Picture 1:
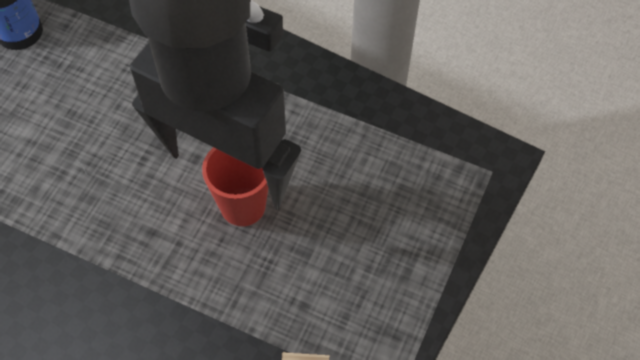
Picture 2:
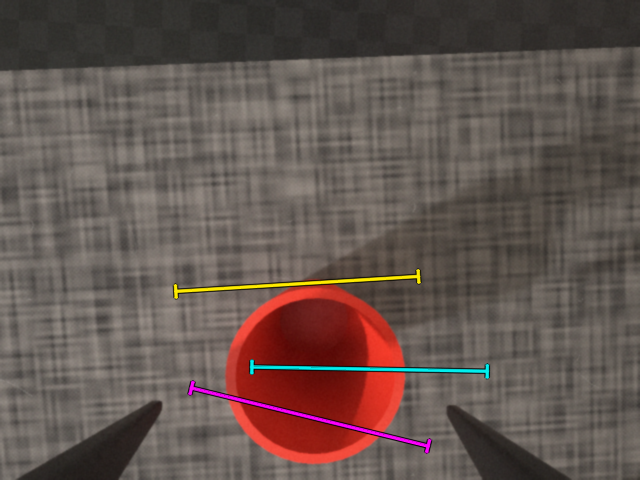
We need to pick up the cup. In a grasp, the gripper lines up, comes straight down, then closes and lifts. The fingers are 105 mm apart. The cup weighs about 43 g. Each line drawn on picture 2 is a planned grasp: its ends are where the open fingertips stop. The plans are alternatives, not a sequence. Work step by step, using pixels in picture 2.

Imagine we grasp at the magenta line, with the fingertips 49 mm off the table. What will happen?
Open fingertips: (191, 388) and (428, 446)
Way in: clear.
The fingers overlap it by 27 mm from their tips.
They only catch its edge, so the first finger pushes it aside.
Answer: A finger catches its edge, and pushes it aside.

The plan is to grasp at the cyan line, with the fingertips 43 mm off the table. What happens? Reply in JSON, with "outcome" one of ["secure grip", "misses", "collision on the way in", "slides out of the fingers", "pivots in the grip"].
Open fingertips: (251, 367) and (487, 371)
Way in: a finger hits the cup at (236, 408).
Answer: {"outcome": "collision on the way in"}
